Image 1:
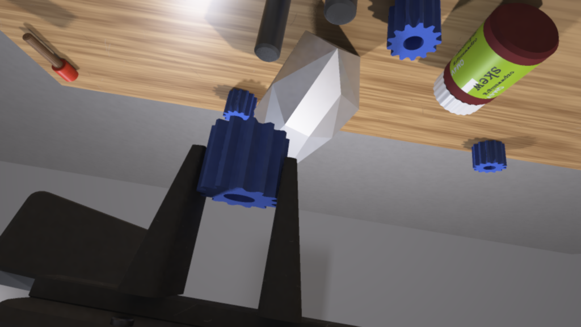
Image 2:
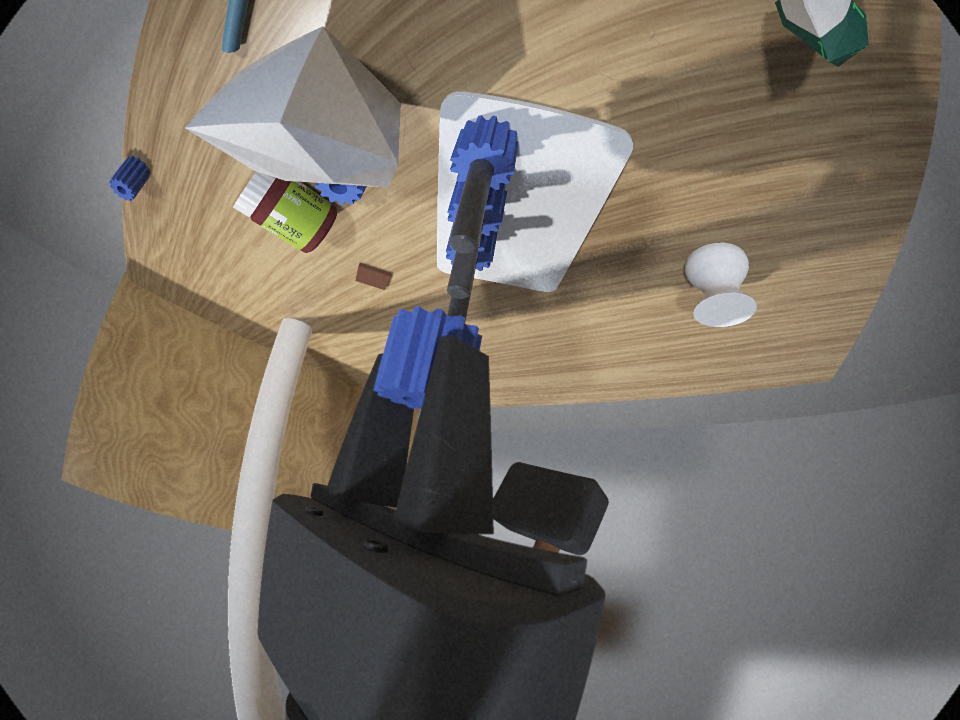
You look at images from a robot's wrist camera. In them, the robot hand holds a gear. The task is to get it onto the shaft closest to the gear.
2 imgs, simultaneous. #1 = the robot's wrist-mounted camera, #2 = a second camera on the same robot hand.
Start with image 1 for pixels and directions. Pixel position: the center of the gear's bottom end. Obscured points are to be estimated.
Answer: (251, 135)
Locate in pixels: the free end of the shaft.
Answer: (266, 54)
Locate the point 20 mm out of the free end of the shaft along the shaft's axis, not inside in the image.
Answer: (256, 100)
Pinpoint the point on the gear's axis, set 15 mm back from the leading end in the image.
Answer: (243, 176)
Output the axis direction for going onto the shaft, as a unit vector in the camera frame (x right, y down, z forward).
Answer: [0.15, -0.93, 0.35]
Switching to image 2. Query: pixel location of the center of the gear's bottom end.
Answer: (437, 328)
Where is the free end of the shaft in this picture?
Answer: (462, 246)
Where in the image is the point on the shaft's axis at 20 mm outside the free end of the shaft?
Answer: (451, 295)
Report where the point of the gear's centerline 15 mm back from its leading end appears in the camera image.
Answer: (426, 376)
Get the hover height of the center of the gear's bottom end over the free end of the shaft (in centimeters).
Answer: 3.25
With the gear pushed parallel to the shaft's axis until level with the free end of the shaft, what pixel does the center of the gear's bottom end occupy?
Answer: (457, 242)
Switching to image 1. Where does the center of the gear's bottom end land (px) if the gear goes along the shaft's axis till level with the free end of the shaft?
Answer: (267, 59)
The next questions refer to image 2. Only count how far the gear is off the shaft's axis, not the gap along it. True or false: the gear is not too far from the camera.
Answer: True
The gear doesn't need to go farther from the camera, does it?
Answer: Yes, it does.
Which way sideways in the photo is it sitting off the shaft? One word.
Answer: left
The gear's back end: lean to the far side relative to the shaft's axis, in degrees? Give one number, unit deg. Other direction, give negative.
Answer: 1
